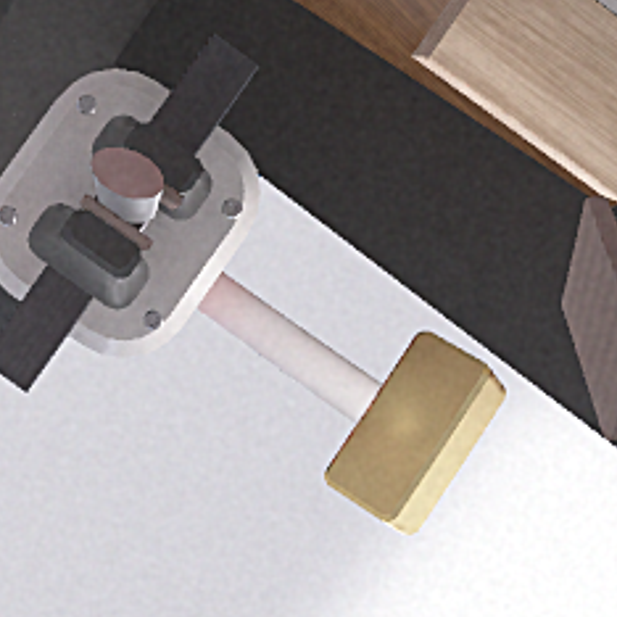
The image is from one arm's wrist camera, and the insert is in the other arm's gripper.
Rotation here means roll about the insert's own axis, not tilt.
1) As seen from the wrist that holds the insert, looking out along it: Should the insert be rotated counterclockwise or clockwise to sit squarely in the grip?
counterclockwise
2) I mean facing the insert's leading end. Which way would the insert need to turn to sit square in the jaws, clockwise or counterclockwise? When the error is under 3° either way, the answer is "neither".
clockwise
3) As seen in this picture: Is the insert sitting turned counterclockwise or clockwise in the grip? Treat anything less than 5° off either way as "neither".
counterclockwise
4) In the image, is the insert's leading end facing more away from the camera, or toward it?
toward
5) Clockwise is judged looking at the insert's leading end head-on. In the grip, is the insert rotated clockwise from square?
no
